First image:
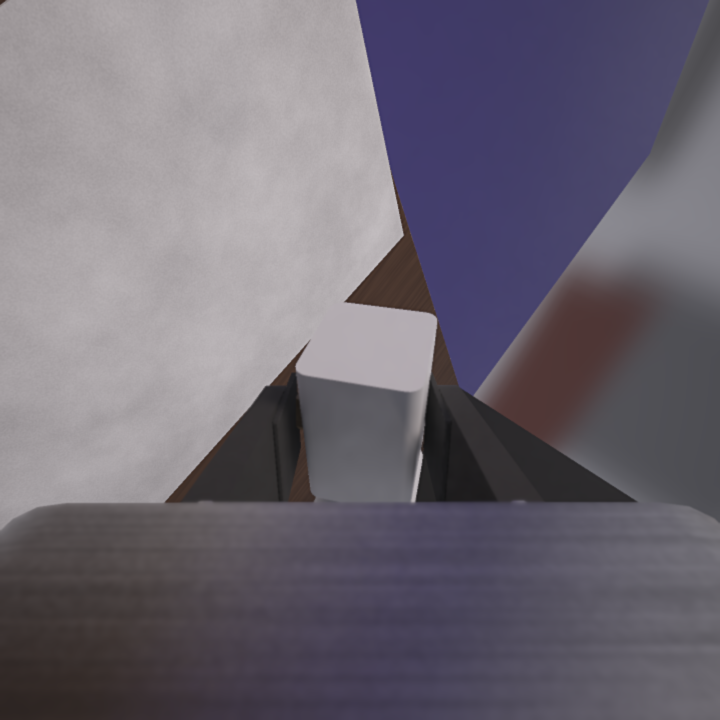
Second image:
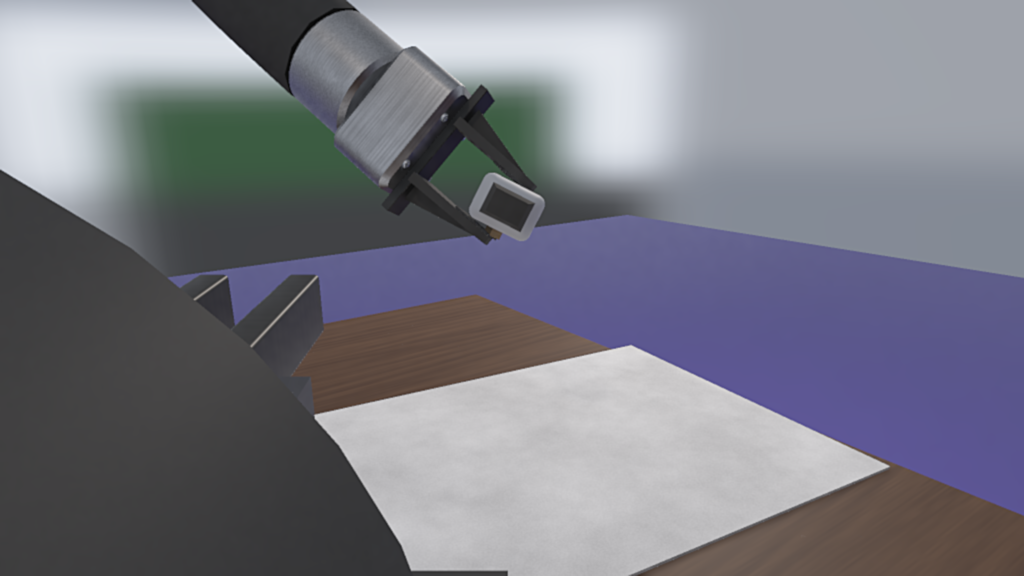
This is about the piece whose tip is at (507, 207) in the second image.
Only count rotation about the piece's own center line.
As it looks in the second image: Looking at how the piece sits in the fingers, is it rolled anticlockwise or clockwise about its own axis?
Anticlockwise
